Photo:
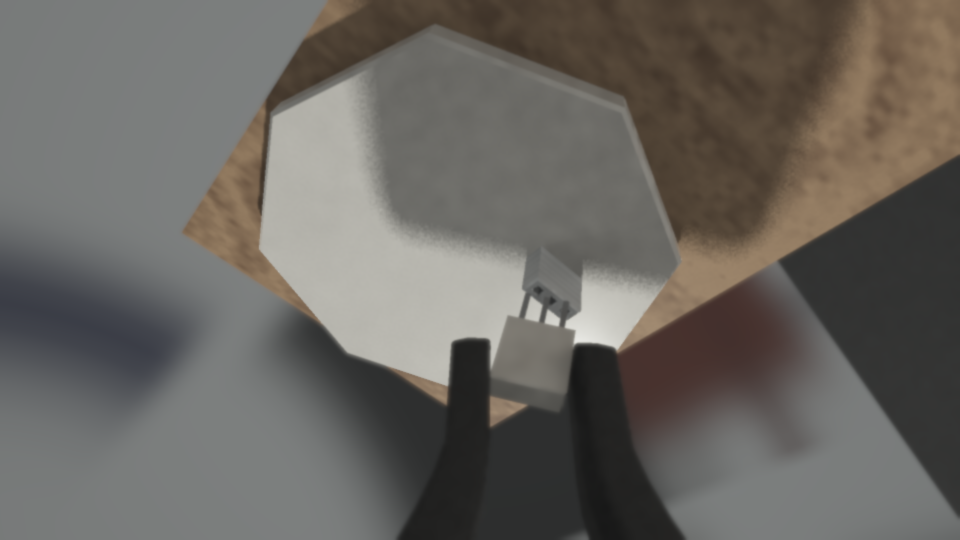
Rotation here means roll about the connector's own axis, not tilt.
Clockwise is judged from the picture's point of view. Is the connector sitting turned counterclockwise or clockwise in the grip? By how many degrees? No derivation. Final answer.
Clockwise, 3°
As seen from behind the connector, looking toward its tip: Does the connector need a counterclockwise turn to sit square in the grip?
Yes
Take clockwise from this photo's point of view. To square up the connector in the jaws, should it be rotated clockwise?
No
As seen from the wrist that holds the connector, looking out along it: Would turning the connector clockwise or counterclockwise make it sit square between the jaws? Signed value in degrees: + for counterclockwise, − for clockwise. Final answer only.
3
